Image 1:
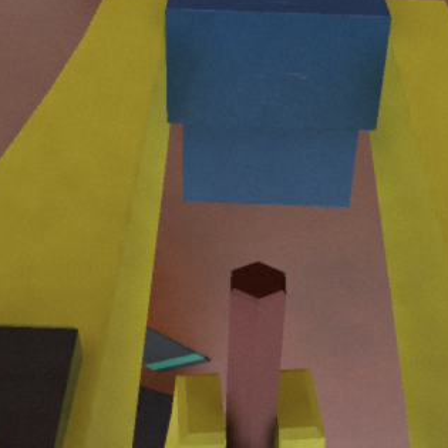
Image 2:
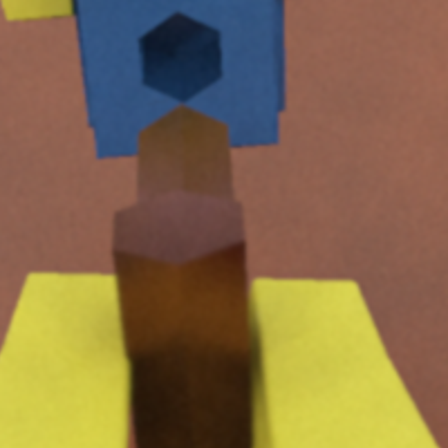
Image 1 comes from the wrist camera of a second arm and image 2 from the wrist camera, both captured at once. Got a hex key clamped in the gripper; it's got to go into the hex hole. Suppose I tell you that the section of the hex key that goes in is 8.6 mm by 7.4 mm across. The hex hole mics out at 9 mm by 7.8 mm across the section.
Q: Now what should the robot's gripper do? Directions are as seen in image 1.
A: It's lined up and straight, so slide it straight in.
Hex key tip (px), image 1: [258, 279]
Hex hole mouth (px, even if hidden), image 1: [264, 157]
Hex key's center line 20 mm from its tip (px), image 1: [252, 383]
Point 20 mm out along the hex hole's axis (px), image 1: [257, 281]
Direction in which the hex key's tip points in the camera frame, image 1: [0.02, -0.86, -0.50]
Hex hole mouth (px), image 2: [180, 58]
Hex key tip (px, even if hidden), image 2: [184, 149]
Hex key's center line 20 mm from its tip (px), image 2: [188, 272]
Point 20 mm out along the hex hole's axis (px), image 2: [183, 151]
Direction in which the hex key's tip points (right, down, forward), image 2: [0.02, -0.65, 0.76]
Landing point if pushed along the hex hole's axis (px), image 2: [181, 58]
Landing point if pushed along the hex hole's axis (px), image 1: [265, 157]
